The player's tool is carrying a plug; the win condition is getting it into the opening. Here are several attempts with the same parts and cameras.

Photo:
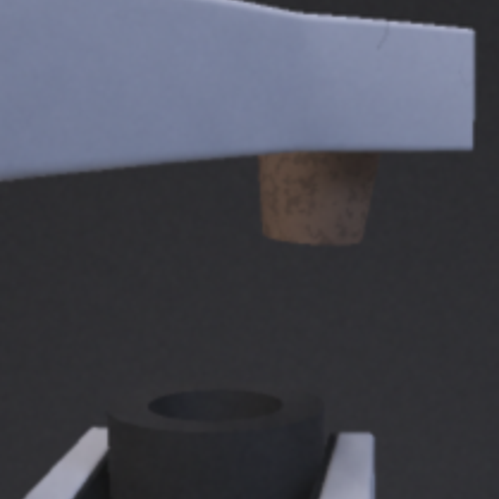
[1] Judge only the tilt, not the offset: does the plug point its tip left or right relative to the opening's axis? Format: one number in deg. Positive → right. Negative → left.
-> -3

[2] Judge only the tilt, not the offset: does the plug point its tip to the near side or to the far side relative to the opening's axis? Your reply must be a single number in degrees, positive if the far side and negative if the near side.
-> +3

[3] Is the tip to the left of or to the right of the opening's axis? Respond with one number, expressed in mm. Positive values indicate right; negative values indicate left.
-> +12.3

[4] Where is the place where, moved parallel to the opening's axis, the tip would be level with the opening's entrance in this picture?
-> [311, 386]

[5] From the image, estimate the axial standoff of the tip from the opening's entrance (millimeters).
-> 19.9 mm

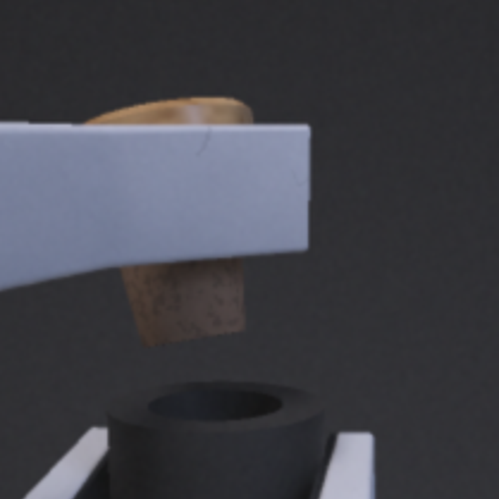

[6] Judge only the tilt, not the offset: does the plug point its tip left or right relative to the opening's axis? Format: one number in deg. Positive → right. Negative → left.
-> +9

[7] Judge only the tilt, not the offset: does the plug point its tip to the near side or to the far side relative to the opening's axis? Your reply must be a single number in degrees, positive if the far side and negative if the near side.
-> -10

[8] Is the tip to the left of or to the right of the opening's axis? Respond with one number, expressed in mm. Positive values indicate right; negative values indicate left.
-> -2.6

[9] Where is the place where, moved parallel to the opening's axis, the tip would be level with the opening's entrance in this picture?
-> [194, 401]

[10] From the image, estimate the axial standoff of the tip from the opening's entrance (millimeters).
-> 7.9 mm

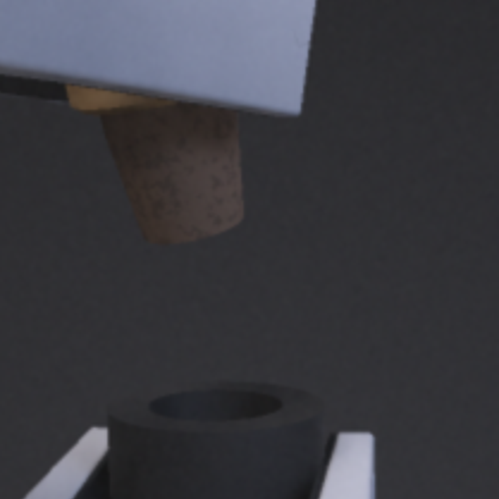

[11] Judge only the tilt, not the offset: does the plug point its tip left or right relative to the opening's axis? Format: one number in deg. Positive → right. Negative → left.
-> +12

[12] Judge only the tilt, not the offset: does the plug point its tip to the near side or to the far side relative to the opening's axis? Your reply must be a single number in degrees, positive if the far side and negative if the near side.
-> +12

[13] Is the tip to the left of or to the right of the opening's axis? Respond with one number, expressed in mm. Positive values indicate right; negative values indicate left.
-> -2.6

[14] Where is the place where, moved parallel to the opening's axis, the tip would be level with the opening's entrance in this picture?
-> [194, 395]

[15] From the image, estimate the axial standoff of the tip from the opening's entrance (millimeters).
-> 21.8 mm
